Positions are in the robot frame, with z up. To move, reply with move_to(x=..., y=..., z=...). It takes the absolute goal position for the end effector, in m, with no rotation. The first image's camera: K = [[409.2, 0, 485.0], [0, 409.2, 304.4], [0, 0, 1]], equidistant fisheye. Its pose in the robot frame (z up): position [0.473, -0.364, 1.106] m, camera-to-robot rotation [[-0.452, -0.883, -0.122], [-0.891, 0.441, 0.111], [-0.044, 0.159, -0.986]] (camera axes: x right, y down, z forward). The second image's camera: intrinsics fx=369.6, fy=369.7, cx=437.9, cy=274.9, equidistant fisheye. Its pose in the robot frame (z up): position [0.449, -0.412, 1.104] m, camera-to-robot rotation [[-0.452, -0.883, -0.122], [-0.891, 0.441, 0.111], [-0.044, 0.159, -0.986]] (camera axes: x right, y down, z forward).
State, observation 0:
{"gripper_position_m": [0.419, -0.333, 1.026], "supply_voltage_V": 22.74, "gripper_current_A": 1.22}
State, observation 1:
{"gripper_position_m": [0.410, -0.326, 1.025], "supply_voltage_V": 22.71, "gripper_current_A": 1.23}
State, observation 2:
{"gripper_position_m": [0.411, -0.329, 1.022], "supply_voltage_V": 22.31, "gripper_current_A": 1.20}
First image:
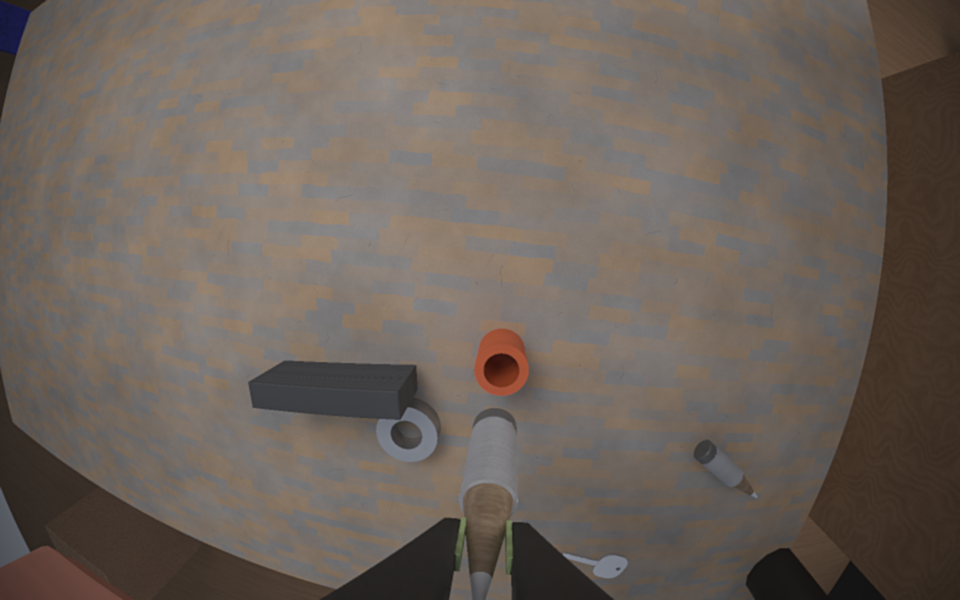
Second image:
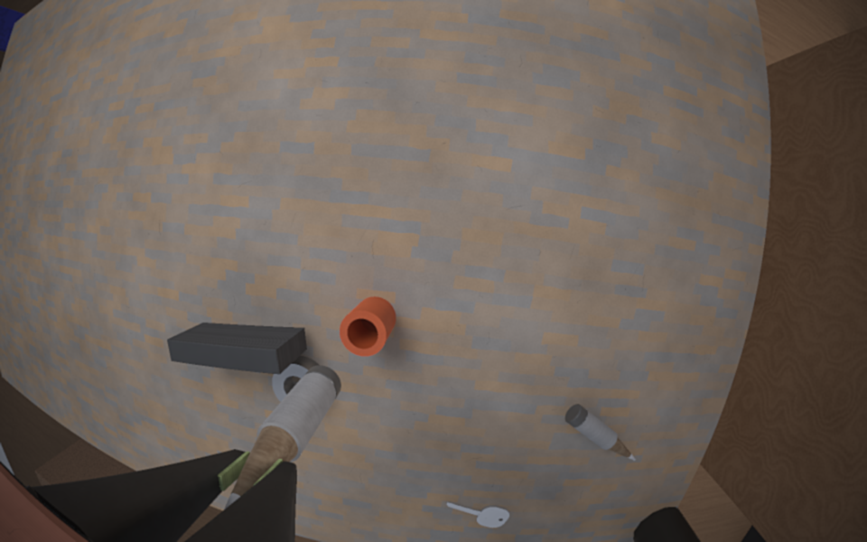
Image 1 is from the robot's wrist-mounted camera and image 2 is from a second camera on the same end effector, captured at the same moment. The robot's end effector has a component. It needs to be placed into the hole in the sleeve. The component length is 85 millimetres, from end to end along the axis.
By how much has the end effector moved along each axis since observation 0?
[-0.008, 0.004, -0.004]
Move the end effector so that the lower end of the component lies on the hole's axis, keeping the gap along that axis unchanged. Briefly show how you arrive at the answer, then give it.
Now at [0.411, -0.329, 1.022]
Move by [0.000, -0.002, 0.000]
x: 0.411 + 0.000 = 0.411
y: -0.329 - 0.002 = -0.331
z: 1.022 + 0.000 = 1.022
=> move_to(x=0.411, y=-0.331, z=1.022)
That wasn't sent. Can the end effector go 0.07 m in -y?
move_to(x=0.411, y=-0.399, z=1.022)
